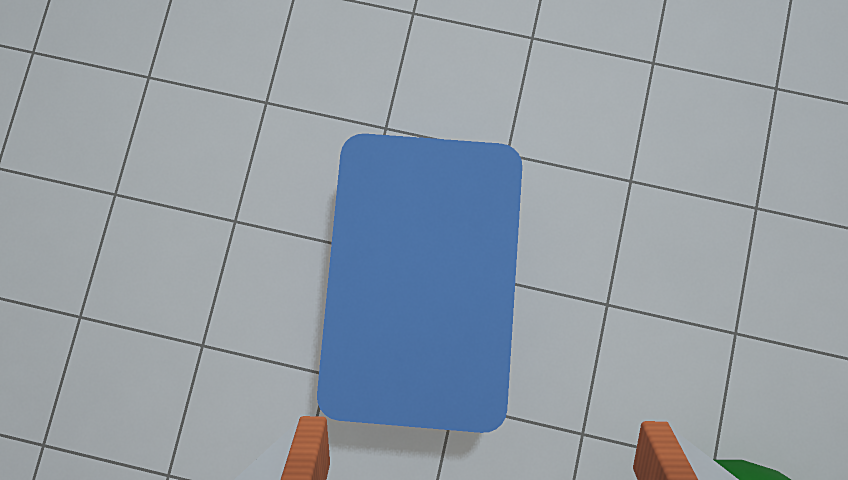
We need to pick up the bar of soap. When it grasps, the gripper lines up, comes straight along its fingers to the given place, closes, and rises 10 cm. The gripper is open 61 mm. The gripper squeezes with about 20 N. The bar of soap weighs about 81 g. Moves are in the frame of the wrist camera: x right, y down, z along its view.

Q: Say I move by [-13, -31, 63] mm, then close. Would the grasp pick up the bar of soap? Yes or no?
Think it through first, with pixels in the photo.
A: Open fingertips: [319, 268] and [519, 270]
Their height above the table: 10 mm
Way in: clear.
The fingers overlap it by 19 mm from their tips.
Width at the pads: 53 mm
Once gripped, the pads press on it head-on.
Weight: about 81 g
Center of mass: [422, 280]
The pads can hold that.
Answer: Yes
